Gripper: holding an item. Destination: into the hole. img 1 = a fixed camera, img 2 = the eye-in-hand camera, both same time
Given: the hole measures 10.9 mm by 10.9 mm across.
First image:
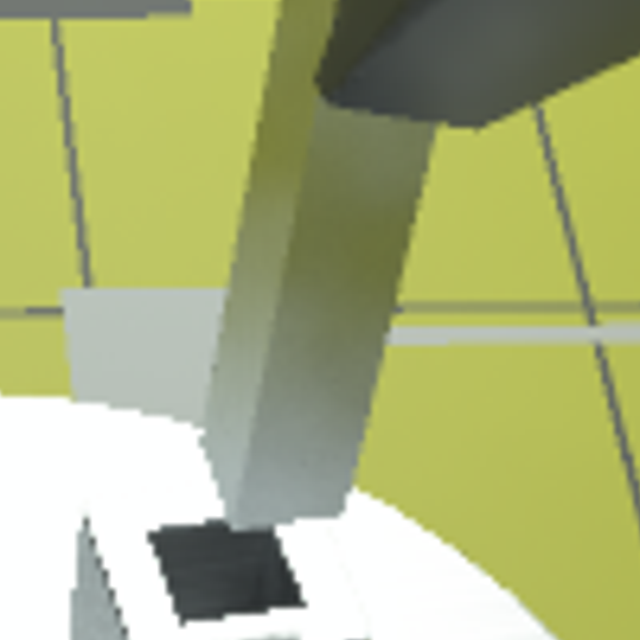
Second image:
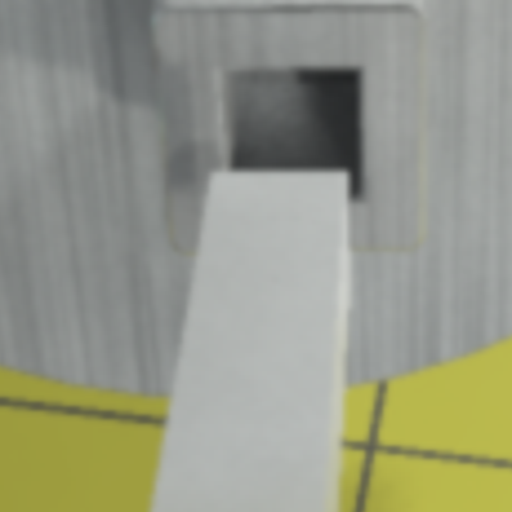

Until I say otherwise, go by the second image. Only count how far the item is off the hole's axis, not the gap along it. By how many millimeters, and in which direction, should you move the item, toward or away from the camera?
2.6 mm toward the camera

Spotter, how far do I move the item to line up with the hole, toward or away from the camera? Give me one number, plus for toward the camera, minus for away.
+2.6 mm

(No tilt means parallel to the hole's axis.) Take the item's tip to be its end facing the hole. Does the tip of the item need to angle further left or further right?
Further left

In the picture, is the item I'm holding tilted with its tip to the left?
No

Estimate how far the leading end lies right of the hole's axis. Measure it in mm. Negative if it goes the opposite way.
-0.6
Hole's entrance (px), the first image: (225, 567)
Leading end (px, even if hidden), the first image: (270, 484)
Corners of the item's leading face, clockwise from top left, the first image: (205, 452), (305, 439), (336, 516), (234, 530)
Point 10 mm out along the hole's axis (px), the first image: (237, 486)
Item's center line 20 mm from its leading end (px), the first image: (306, 314)
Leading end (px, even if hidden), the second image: (282, 228)
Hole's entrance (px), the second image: (292, 136)
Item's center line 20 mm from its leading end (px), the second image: (266, 369)
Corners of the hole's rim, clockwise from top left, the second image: (219, 71), (360, 69), (363, 198), (228, 201)
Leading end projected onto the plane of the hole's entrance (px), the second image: (284, 167)
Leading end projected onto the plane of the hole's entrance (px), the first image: (256, 569)

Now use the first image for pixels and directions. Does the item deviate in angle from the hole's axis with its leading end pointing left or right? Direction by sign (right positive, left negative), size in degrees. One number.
-2

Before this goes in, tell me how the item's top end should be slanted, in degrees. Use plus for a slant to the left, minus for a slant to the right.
+2°

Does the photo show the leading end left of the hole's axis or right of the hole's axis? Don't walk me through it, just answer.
Right
